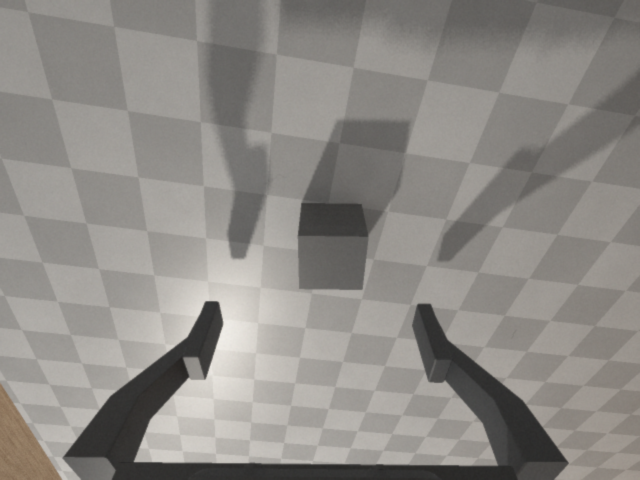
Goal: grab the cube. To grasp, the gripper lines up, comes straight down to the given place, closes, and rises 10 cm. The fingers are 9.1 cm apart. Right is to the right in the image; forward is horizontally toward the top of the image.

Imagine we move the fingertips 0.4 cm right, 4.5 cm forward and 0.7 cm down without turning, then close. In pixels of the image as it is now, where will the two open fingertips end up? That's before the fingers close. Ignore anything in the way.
[217, 223] and [436, 226]

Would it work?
Yes

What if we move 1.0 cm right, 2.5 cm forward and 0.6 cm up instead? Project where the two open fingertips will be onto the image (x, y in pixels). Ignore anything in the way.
[232, 279] and [450, 282]

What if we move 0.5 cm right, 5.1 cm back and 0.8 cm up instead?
[243, 391] and [413, 393]
